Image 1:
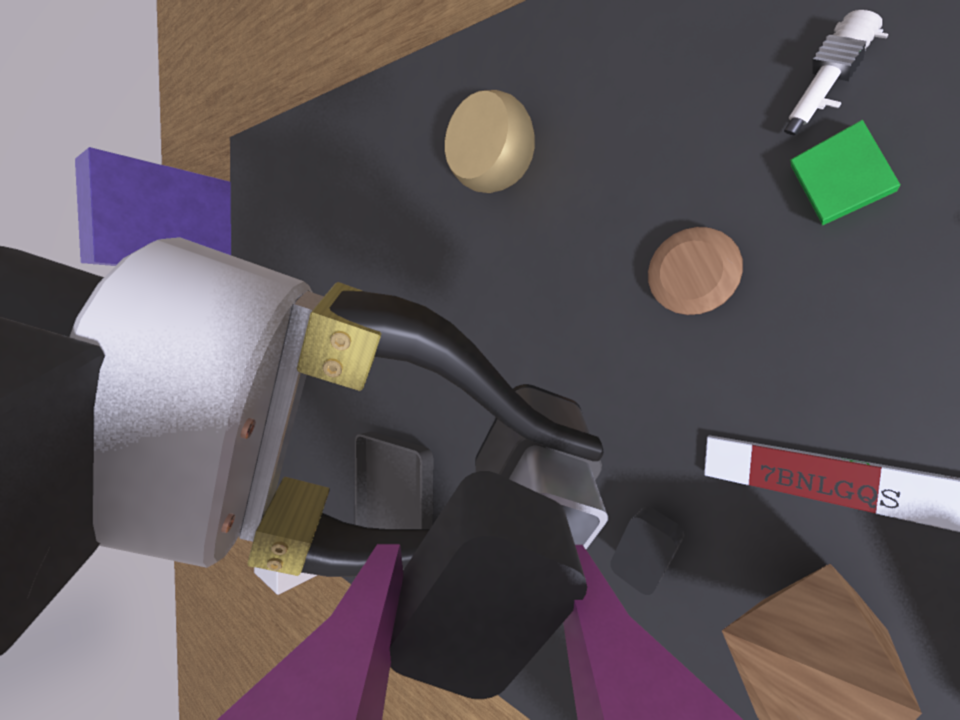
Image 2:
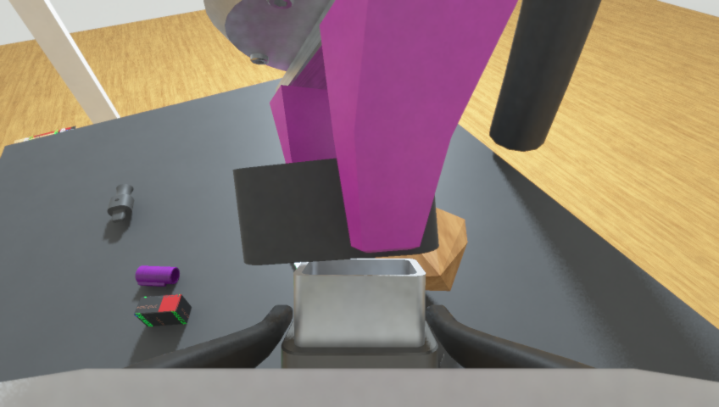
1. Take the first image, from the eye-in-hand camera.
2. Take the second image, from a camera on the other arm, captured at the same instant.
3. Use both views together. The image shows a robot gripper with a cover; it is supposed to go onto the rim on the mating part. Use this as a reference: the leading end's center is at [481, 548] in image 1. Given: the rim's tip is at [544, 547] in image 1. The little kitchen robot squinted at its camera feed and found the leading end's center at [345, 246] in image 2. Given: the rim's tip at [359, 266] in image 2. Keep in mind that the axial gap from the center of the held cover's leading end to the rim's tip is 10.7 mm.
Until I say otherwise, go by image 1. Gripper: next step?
Tilt the cover's tail end 5 degrees farther from the camera, pivoting on its leading end. Turn it 7 degrees counterclockwise, as seen from its tail end. Shift the cover 18.4 mm right and 14.1 mm farther from the camera. Then guide it straight on.
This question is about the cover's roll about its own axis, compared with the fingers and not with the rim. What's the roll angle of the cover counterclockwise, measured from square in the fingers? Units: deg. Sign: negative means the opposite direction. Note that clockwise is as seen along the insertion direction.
-29
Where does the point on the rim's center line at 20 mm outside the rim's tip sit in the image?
[554, 610]
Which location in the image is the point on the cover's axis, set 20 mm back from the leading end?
[483, 616]
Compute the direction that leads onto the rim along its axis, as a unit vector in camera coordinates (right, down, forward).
[0.00, -0.44, 0.90]
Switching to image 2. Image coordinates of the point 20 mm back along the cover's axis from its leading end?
[337, 170]
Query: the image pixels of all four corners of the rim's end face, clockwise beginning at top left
[304, 258], [414, 258], [427, 275], [291, 275]
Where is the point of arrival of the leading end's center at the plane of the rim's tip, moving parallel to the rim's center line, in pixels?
[345, 286]
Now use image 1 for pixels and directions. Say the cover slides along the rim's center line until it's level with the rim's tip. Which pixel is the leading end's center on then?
[480, 518]
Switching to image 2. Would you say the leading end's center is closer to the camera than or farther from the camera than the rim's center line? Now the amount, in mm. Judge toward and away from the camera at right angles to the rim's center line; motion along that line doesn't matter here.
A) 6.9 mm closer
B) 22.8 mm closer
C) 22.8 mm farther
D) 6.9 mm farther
B
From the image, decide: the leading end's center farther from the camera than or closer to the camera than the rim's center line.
Closer
